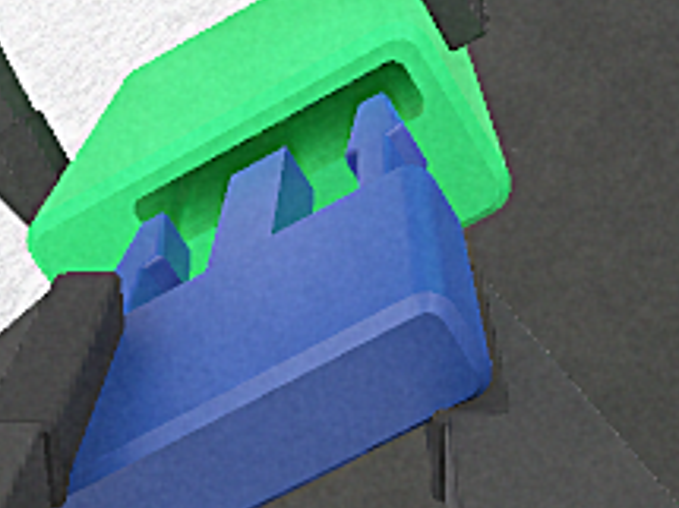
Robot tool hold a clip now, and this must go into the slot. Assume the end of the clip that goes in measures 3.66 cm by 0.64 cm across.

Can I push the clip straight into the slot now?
Yes. It's lined up and straight, so guide it straight in.
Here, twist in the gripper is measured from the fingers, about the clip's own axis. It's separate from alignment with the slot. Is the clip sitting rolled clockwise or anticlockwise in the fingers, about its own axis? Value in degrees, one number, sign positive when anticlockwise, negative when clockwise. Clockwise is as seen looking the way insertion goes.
29
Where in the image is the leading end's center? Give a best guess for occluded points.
(273,181)
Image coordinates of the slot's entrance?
(277,157)
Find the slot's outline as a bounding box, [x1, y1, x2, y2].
[128, 55, 430, 255]
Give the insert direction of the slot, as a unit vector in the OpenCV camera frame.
[-0.01, -0.24, 0.97]
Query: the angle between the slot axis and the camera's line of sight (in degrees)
23
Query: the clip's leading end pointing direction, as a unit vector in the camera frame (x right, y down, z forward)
[-0.01, -0.25, 0.97]
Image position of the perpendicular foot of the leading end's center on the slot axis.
(273,182)
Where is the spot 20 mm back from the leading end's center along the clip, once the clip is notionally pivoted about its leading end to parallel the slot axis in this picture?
(258,267)
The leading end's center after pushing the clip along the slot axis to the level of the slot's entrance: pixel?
(277,157)
